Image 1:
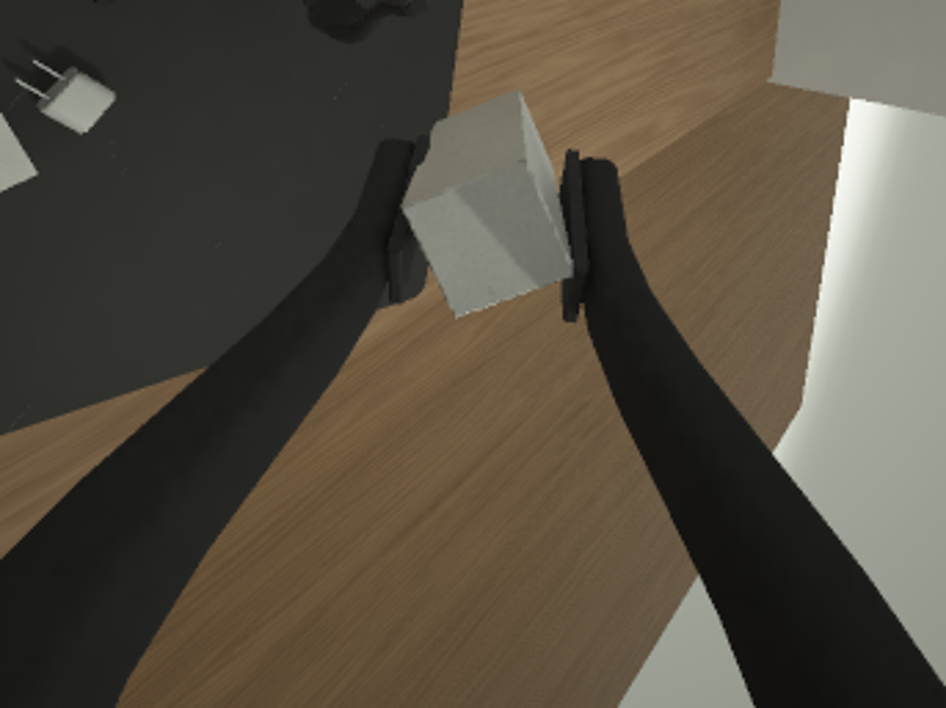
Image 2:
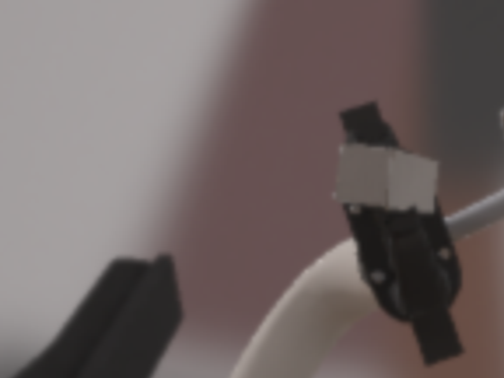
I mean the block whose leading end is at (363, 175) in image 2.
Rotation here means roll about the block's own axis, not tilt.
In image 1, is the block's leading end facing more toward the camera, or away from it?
Away
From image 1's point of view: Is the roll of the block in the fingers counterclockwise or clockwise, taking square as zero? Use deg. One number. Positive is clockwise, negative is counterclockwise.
-28
